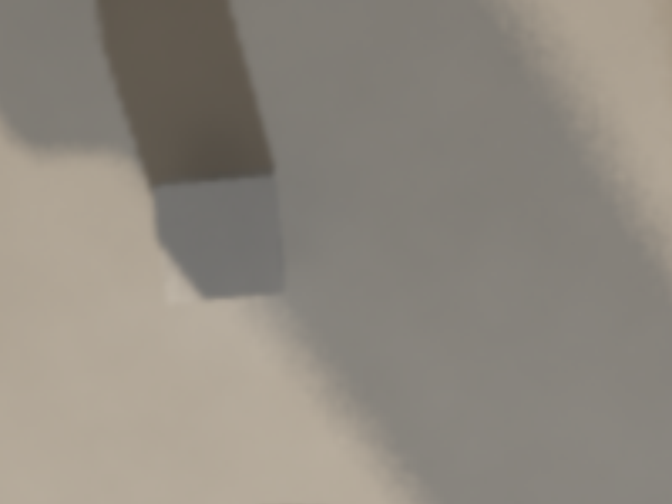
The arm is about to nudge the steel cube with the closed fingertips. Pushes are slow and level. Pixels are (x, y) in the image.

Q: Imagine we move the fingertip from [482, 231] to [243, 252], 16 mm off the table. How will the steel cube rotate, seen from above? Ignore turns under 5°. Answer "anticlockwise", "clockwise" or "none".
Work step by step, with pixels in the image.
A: In the image, it goes mostly left.
The center of mass is at [223, 232].
The push's line passes below the center of mass.
Pushing left, below the center of mass, turns it clockwise.
Answer: clockwise
